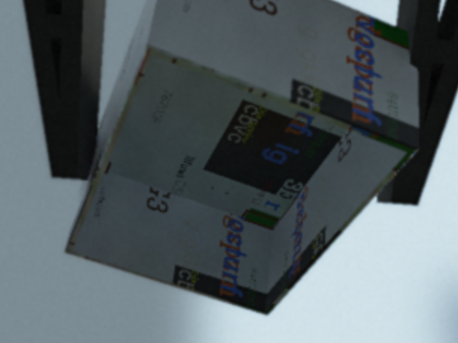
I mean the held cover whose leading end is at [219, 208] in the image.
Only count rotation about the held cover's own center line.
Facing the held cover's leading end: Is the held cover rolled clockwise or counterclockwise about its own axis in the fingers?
clockwise
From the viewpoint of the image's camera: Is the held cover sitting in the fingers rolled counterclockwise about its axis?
no
